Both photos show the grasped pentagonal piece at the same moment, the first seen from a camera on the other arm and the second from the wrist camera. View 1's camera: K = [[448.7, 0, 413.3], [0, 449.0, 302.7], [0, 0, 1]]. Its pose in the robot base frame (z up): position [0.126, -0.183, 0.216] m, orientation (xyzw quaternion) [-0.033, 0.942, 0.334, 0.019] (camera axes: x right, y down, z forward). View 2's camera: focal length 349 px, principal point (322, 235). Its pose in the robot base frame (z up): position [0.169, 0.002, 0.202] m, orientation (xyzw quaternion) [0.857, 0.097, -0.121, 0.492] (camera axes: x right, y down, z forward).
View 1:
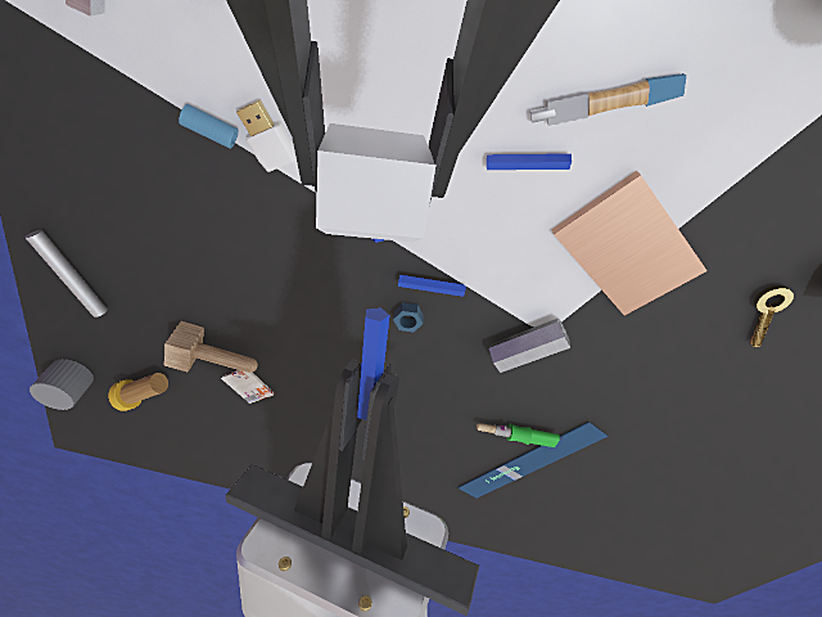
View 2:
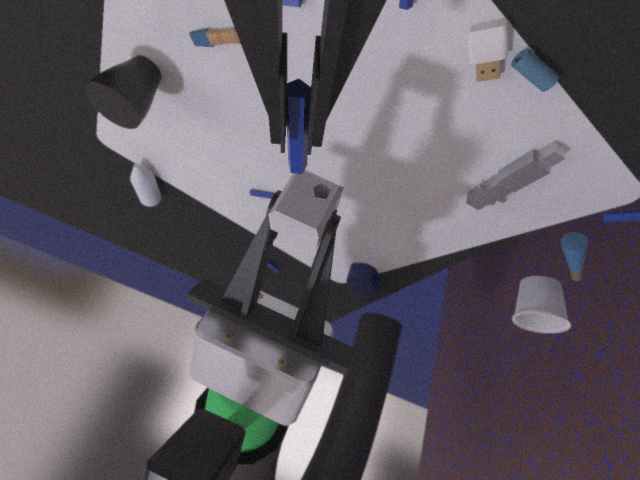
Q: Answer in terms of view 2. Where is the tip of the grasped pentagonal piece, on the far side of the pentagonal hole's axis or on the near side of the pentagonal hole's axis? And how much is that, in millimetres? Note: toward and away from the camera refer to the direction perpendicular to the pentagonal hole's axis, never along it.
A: Near side, 5.9 mm
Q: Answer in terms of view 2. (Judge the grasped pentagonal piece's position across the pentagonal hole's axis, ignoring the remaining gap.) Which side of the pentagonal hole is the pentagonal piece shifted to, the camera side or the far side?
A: The camera side, 5.9 mm.
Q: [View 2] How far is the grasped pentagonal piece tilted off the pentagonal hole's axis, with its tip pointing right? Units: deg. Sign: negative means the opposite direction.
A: +1.1
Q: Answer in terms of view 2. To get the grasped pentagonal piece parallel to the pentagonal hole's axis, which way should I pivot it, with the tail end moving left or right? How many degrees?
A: Right, 1.1 degrees
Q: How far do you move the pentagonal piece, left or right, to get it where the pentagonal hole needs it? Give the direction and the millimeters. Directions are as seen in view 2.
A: 11.0 mm right
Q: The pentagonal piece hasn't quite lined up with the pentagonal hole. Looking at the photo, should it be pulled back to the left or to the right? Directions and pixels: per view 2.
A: It should be pulled back to the right.
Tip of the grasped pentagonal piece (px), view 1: (376, 314)
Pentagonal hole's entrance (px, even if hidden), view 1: (355, 208)
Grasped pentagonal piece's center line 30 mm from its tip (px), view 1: (369, 392)
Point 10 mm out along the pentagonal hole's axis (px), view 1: (352, 242)
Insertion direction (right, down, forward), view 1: [0.14, -0.84, -0.53]
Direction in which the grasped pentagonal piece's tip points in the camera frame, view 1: [0.12, -0.85, -0.52]
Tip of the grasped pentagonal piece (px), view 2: (297, 166)
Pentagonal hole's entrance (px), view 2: (321, 191)
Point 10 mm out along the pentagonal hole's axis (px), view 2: (323, 180)
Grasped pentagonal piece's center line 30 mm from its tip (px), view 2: (297, 111)
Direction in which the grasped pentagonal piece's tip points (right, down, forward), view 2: [-0.07, 0.36, 0.93]
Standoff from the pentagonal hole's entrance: 27.4 mm
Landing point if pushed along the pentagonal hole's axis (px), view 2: (296, 199)
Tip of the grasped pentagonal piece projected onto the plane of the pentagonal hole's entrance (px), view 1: (386, 225)
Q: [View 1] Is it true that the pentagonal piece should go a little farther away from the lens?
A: Yes
